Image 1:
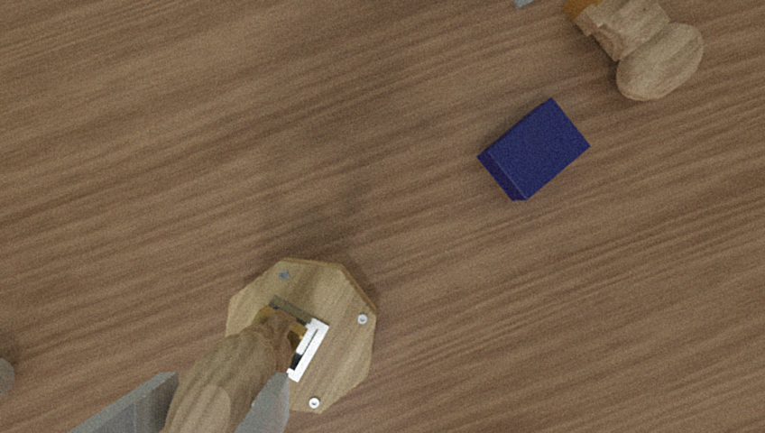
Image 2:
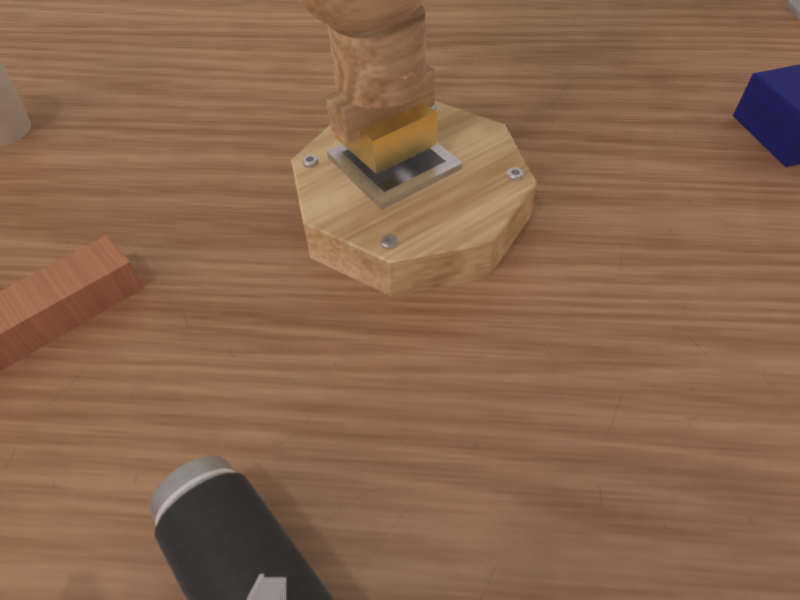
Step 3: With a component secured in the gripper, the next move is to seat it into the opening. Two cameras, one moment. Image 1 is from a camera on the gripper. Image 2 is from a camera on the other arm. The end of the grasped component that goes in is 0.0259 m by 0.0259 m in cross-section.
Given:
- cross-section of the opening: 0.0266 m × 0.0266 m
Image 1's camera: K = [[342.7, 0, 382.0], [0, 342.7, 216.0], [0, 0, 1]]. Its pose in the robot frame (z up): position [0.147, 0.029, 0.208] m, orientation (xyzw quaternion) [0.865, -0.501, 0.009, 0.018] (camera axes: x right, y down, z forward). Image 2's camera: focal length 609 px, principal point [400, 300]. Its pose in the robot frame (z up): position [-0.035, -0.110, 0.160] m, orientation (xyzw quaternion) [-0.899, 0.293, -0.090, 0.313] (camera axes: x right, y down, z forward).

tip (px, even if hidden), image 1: [276, 337]
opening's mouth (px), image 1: [285, 338]
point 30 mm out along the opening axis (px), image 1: [269, 363]
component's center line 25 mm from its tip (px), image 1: [259, 356]
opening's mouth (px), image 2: [393, 156]
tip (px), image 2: [385, 143]
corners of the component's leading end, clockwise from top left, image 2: [338, 140], [393, 115], [434, 146], [376, 174]
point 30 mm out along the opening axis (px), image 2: [390, 80]
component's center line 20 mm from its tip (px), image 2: [381, 92]
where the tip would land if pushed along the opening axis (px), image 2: [386, 150]
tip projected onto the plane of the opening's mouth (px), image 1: [277, 334]

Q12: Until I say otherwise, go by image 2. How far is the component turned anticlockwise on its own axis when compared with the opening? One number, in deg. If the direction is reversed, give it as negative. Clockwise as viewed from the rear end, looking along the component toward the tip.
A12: 0

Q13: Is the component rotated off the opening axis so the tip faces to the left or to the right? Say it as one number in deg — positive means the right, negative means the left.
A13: +1

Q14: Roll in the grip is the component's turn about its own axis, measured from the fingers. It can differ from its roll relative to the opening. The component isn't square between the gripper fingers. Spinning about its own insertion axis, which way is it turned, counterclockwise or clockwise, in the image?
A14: clockwise

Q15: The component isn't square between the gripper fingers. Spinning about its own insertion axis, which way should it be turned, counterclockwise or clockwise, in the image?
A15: counterclockwise

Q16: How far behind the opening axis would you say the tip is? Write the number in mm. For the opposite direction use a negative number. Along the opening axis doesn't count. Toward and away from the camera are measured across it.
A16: +3.8

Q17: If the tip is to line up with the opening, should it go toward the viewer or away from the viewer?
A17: toward

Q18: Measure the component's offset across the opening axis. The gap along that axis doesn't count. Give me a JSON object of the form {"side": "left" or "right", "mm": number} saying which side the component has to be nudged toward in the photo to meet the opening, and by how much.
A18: {"side": "right", "mm": 2.6}

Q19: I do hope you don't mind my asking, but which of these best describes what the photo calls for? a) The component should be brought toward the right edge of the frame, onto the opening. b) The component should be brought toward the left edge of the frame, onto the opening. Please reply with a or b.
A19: a

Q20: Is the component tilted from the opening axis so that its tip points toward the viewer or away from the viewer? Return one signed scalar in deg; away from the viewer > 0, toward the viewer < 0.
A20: -2

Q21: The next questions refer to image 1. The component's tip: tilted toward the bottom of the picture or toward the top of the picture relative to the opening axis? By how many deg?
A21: down, 1 degree
